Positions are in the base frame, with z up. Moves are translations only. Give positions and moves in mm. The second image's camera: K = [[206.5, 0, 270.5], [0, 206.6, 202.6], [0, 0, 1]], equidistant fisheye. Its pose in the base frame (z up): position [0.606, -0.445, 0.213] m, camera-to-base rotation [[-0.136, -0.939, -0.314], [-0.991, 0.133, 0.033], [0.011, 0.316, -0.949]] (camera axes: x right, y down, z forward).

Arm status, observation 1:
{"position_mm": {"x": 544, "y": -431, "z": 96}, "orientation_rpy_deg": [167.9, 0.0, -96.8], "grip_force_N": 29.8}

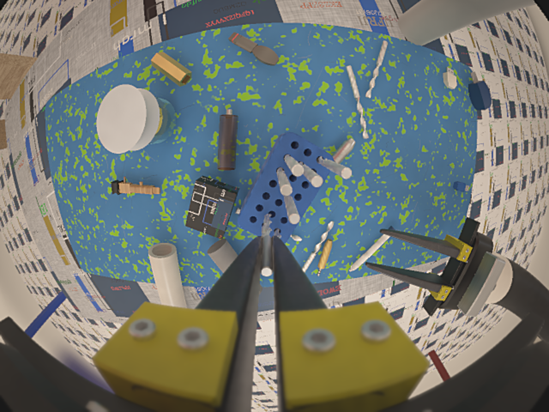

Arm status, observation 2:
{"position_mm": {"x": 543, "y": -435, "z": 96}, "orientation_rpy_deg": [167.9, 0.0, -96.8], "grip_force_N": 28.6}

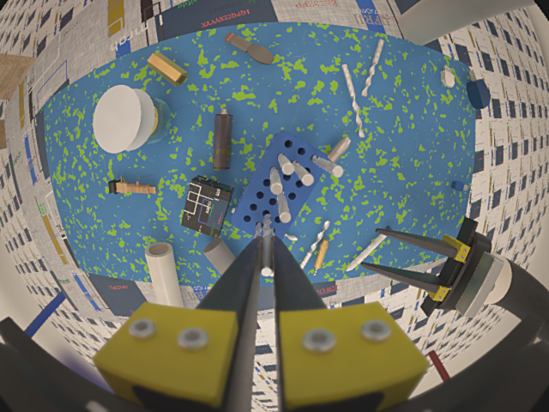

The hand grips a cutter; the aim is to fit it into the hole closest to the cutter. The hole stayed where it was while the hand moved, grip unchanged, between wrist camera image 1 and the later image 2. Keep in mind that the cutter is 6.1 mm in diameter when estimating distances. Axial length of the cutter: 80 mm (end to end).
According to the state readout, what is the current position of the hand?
{"x": 543, "y": -435, "z": 96}
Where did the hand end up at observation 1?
{"x": 544, "y": -431, "z": 96}
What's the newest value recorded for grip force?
28.6 N
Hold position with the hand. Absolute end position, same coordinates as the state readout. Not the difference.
{"x": 543, "y": -435, "z": 96}
